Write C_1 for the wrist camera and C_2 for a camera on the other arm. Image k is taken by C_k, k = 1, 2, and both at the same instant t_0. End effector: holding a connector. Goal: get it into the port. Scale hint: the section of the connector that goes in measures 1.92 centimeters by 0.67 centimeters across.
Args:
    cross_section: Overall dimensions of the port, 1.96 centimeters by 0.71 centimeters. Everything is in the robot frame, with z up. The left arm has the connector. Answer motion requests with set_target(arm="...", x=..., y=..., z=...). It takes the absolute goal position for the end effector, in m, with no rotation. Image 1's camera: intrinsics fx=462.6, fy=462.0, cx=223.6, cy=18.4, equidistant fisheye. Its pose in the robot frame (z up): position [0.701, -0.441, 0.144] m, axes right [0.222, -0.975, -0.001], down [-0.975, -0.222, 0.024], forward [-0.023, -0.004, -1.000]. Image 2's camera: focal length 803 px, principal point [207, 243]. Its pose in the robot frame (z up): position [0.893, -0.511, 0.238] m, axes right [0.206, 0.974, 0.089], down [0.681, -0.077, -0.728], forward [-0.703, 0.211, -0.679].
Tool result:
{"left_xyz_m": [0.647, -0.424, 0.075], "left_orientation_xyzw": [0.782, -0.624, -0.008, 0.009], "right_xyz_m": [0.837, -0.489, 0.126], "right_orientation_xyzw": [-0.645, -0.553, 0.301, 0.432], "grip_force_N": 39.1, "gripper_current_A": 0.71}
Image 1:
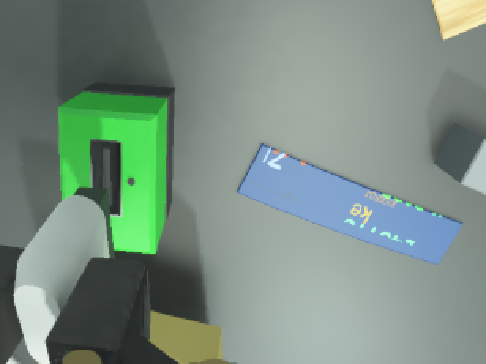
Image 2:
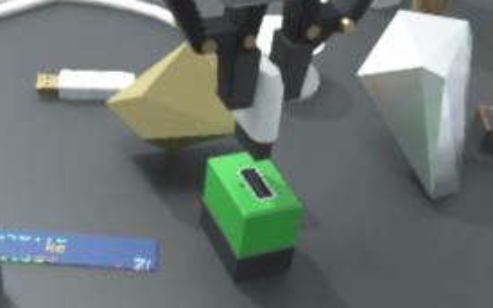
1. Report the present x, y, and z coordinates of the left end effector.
[0.647, -0.424, 0.075]
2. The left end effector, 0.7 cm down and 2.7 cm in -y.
set_target(arm="left", x=0.647, y=-0.451, z=0.068)
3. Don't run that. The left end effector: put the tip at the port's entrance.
set_target(arm="left", x=0.653, y=-0.422, z=0.062)
